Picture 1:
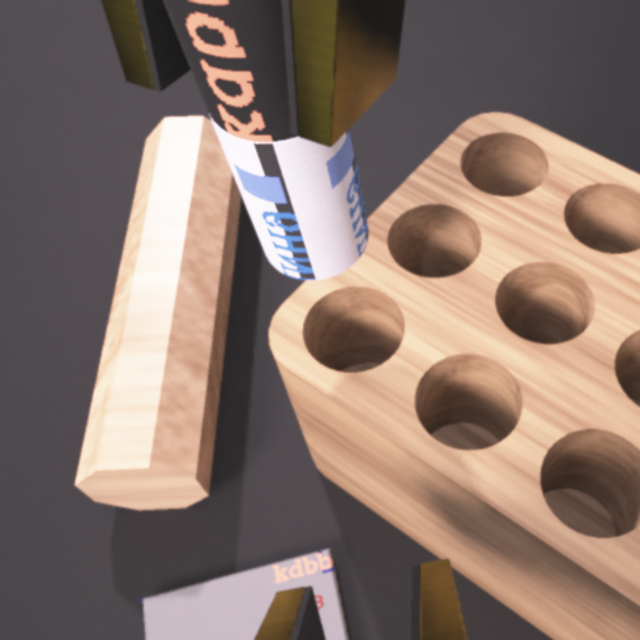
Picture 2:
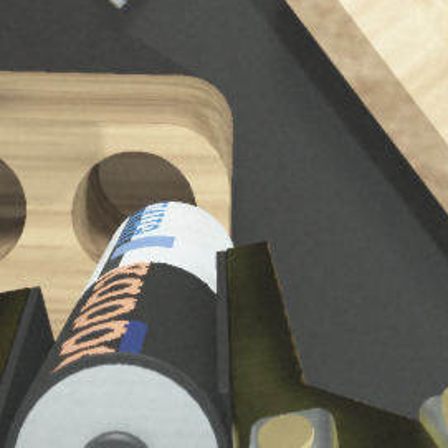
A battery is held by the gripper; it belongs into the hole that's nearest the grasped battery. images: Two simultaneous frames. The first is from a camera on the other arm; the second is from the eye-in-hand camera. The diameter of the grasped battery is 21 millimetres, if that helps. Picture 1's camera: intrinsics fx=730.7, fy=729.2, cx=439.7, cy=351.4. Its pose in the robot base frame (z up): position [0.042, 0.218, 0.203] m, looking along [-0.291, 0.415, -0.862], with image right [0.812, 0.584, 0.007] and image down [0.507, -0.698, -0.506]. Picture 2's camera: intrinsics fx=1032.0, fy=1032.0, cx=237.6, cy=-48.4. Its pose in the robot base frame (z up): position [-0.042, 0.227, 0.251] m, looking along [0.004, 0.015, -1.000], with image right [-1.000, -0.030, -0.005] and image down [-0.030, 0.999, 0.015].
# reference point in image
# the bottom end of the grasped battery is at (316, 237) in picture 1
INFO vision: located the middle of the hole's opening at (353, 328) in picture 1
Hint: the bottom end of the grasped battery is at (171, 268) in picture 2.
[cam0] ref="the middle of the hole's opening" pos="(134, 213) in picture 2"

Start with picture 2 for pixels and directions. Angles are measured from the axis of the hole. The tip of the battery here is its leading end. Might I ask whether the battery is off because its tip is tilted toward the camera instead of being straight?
No
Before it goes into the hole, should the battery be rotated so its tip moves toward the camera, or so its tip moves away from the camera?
It should be rotated so its tip moves toward the camera.
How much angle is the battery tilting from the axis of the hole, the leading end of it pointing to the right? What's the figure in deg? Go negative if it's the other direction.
1
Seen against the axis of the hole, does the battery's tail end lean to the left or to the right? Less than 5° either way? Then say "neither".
neither
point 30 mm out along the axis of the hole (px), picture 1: (338, 242)
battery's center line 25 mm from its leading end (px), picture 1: (290, 148)
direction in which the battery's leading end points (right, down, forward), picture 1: [0.02, 0.46, 0.89]
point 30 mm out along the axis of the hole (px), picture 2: (113, 266)
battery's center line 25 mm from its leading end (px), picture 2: (158, 317)
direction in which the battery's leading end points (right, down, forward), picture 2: [0.01, 0.04, 1.00]
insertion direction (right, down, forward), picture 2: [0.00, -0.01, 1.00]
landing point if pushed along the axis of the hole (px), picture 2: (180, 226)
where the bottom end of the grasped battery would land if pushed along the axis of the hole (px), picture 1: (330, 303)
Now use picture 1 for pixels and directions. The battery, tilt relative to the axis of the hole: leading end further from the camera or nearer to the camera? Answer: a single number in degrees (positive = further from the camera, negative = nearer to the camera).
2
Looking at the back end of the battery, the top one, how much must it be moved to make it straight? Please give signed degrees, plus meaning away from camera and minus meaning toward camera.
+2°
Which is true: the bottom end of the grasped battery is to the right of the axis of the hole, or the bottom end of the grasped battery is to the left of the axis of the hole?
left
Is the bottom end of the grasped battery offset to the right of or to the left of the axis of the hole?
left
